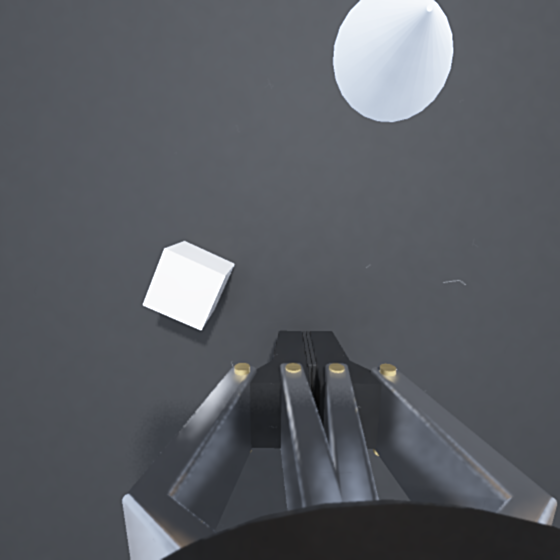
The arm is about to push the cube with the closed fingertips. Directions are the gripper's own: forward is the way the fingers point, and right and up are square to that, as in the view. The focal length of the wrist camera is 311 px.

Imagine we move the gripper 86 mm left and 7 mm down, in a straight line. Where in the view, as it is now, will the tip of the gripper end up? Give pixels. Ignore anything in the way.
(100, 368)

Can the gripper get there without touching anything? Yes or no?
Yes
